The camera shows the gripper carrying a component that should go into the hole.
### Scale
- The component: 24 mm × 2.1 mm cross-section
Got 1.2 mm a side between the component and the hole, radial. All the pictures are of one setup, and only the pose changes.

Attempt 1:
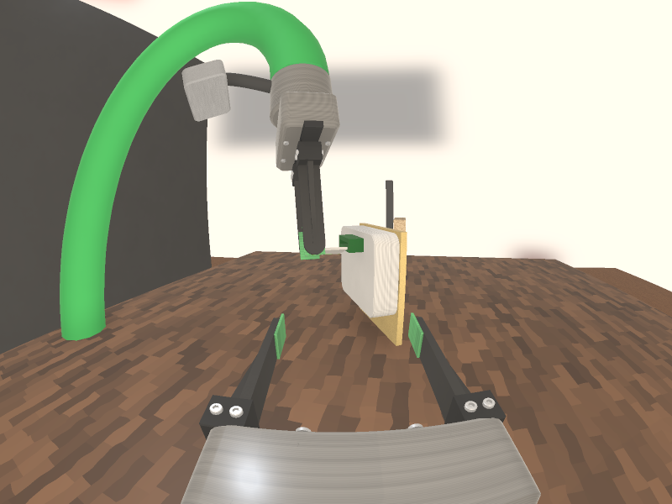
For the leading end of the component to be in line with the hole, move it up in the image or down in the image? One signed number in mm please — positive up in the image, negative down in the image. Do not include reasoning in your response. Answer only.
6.3
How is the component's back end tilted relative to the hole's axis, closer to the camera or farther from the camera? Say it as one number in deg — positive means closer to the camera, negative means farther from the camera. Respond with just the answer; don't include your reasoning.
0
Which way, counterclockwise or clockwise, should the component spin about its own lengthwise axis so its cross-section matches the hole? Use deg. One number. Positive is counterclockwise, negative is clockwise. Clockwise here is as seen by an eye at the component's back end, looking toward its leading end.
-19
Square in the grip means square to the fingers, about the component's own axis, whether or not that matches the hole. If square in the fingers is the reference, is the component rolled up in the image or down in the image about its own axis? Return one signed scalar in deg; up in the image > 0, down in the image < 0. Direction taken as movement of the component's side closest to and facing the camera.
0

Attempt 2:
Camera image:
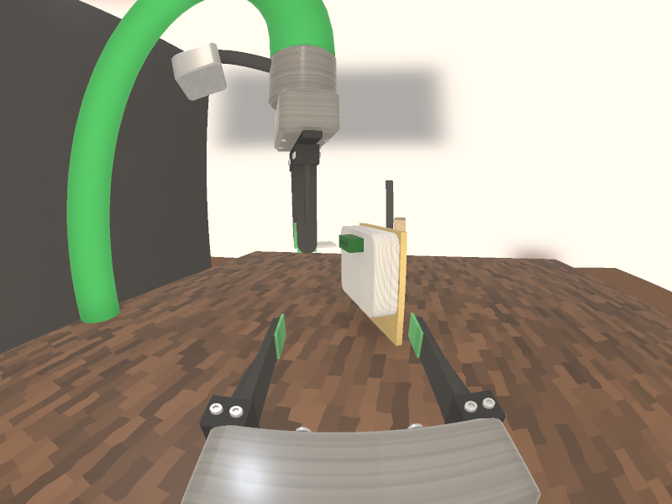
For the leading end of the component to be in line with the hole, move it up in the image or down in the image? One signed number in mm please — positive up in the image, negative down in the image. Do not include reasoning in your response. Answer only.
0.0
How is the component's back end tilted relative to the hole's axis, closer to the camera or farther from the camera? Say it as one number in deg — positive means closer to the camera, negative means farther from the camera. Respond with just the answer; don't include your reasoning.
0
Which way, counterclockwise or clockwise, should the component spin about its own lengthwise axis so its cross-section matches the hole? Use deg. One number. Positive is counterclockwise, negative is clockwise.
0
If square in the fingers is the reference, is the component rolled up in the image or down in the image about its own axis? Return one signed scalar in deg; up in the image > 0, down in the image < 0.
0

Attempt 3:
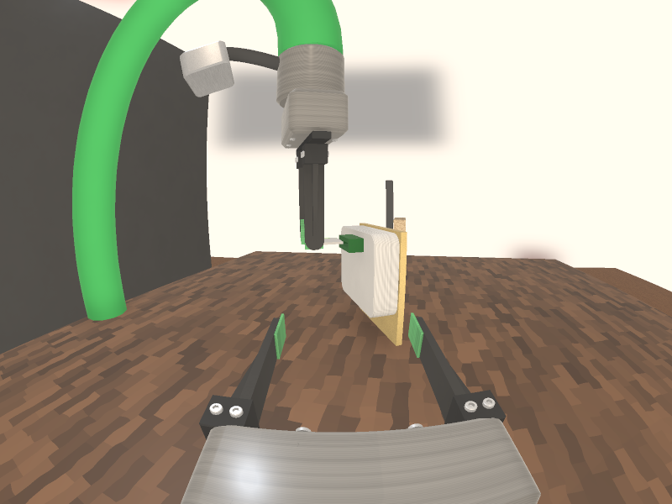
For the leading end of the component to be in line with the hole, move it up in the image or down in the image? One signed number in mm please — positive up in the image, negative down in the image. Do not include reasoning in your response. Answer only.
-2.9
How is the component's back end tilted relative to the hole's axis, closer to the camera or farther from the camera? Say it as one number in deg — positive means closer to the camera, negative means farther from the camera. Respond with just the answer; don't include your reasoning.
0
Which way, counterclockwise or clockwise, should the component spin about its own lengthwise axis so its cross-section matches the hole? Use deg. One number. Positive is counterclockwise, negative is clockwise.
2
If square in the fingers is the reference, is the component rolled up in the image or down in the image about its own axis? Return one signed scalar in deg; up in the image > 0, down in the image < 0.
0

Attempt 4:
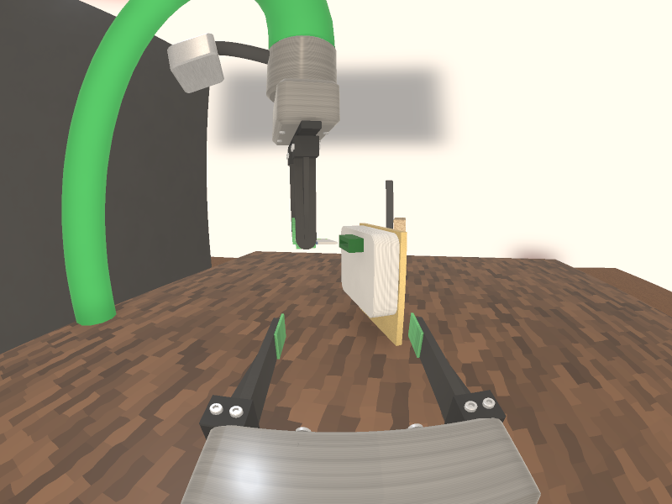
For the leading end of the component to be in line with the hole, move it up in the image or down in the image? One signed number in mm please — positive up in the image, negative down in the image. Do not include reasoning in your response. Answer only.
-2.5
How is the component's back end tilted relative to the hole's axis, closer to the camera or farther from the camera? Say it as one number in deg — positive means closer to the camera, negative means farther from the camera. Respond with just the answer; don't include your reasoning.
11
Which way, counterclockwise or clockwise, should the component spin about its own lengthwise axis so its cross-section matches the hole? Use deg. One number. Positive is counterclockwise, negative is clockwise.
0
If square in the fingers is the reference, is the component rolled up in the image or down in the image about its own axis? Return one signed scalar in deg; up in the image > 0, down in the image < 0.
0

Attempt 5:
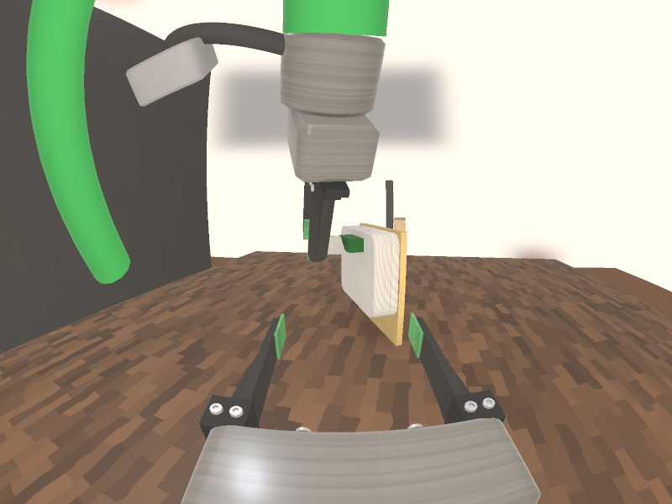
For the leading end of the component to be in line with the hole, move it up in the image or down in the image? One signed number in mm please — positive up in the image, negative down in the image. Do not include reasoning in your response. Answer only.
1.3
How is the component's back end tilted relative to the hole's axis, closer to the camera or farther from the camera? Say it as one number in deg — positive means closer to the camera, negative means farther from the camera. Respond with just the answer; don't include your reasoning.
1
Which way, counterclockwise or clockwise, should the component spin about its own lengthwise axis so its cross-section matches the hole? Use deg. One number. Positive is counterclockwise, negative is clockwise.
35
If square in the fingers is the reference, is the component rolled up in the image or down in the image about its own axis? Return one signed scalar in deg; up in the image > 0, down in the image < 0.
0

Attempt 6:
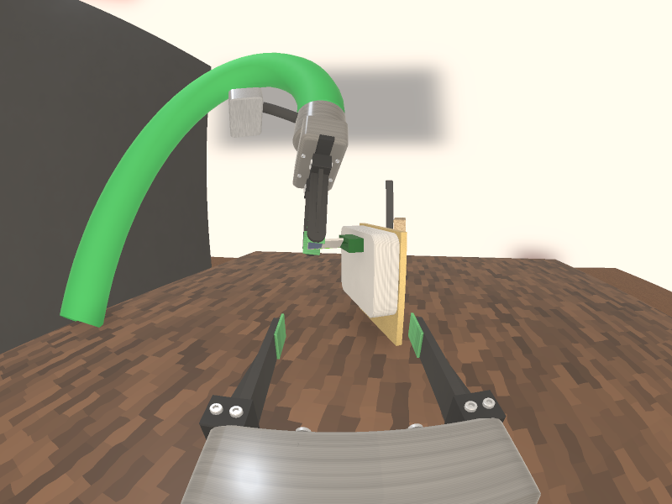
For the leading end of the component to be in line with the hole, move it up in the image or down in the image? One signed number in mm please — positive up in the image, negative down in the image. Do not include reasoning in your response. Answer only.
-0.4
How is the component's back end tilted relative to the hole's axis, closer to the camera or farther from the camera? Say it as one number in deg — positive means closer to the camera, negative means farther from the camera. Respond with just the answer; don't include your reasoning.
-5
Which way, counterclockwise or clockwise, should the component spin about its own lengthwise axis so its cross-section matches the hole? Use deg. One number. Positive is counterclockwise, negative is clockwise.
-26
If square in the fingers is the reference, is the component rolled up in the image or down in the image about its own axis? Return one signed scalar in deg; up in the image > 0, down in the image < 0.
-7
